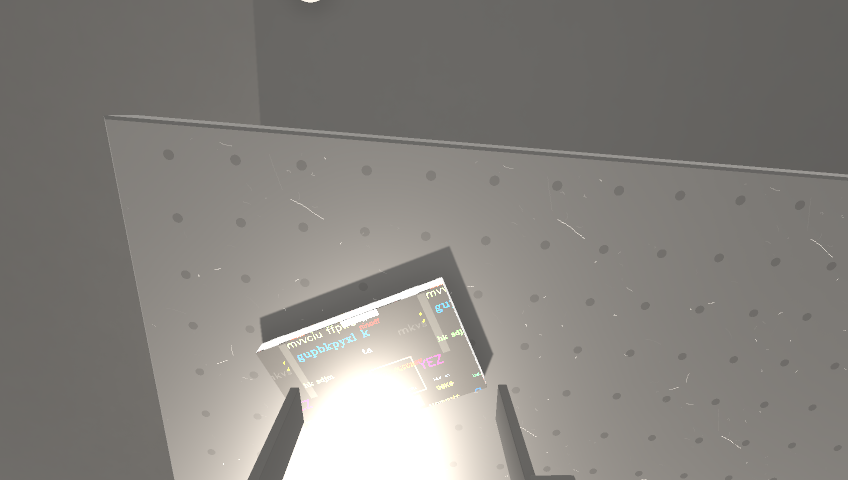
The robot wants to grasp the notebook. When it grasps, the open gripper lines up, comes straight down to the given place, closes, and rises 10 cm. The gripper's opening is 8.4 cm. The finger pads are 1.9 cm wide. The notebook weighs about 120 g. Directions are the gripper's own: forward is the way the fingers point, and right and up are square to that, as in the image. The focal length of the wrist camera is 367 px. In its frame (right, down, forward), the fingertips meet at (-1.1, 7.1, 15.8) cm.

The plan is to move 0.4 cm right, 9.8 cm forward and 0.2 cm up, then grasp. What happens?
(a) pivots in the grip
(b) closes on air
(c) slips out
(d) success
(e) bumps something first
c

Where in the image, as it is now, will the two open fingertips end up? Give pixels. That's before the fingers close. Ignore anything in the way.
(350, 294) and (473, 292)

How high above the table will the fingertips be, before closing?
0.5 cm
